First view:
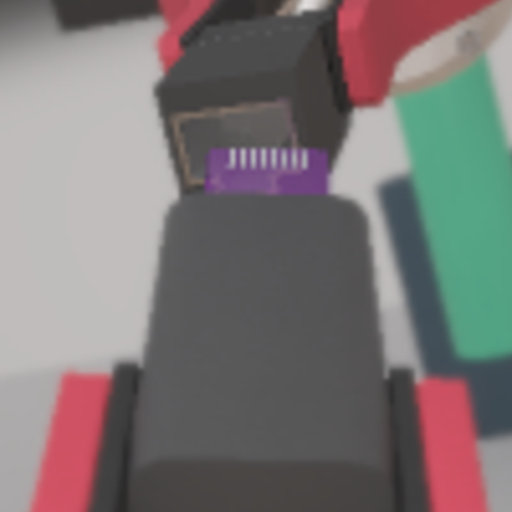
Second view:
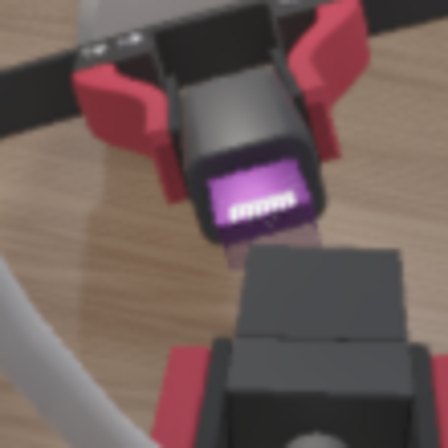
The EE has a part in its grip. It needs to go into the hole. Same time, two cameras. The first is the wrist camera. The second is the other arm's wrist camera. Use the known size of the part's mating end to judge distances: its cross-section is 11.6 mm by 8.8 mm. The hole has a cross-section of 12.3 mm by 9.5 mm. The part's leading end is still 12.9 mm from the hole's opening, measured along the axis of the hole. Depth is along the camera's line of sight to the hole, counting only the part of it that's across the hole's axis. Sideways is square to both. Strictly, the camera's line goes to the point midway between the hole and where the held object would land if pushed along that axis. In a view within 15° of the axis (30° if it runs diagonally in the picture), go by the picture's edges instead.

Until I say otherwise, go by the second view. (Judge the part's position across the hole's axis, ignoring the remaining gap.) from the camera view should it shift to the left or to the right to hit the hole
to the right
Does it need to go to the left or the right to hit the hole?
right
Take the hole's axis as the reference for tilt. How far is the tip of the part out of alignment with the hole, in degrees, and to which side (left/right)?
10 degrees, right
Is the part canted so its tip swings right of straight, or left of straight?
Right
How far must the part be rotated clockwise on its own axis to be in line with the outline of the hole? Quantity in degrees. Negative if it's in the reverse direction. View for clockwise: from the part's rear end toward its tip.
-14
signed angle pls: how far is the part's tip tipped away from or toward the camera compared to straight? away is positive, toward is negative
-8°
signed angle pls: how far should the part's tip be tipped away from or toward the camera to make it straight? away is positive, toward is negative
+8°
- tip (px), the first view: (267, 177)
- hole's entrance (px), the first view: (236, 143)
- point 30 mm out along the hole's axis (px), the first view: (159, 269)
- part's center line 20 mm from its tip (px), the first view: (265, 289)
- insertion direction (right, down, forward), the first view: [0.25, -0.42, 0.87]
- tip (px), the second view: (270, 237)
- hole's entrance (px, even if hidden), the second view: (322, 306)
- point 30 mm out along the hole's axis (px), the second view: (326, 178)
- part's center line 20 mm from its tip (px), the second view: (254, 178)
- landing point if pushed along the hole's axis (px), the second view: (263, 298)
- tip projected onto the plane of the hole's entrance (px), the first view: (292, 130)
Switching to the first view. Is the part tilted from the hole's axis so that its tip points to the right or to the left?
left
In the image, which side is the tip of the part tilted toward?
Left
